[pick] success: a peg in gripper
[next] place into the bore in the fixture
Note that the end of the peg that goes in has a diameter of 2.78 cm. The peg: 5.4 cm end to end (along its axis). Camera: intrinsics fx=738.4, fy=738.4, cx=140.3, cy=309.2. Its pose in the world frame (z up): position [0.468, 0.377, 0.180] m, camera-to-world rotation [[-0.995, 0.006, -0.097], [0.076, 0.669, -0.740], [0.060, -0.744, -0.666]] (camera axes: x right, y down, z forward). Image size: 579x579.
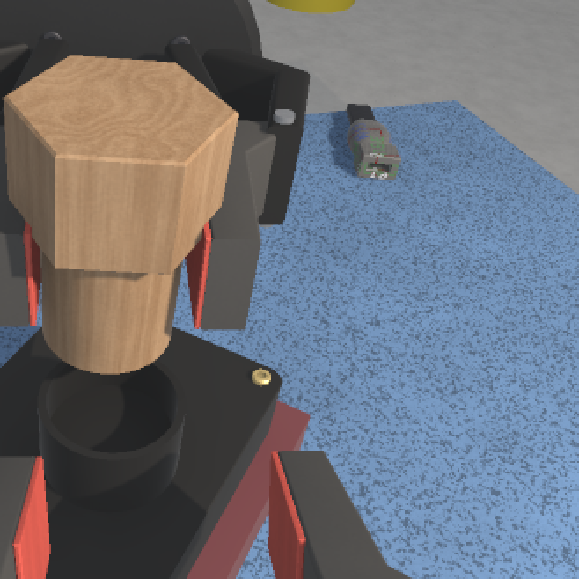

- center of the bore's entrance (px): [112, 399]
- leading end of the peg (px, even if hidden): [106, 331]
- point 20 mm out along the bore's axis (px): [115, 333]
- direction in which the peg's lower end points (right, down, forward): [-0.08, 0.72, 0.69]
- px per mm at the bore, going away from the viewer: 3.5
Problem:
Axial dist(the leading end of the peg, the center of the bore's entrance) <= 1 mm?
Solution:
no
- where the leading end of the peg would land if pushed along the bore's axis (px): [105, 369]
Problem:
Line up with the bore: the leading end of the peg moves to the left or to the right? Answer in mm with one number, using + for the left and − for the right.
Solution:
-1.9
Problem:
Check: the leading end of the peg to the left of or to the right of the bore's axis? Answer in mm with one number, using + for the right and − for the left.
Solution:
-1.9
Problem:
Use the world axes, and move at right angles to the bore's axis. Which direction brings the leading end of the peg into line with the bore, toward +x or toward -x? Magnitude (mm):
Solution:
1.2 mm -x
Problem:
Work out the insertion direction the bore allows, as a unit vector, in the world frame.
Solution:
[0.00, 0.00, -1.00]
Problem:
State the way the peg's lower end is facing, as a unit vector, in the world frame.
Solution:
[0.02, -0.04, -1.00]
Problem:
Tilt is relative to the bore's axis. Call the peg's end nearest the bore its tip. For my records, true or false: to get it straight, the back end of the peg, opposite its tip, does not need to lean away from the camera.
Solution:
False
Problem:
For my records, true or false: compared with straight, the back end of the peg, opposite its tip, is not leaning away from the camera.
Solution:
True
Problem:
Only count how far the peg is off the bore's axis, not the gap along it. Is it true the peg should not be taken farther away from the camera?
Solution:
Yes
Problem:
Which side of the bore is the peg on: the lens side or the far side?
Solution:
the far side
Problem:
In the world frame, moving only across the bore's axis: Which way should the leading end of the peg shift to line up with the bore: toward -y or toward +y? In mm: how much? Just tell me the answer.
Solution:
9.0 mm +y
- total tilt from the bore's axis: 2 degrees
